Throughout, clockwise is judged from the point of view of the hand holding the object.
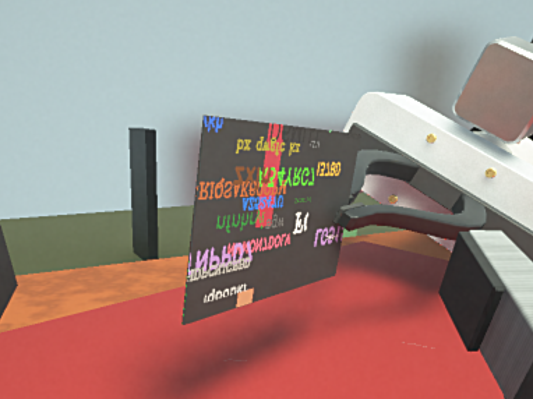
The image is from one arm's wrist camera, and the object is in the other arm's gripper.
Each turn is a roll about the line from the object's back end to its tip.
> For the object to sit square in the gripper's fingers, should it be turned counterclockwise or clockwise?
counterclockwise

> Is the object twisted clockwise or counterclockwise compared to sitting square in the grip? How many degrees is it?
clockwise, 22.5 degrees
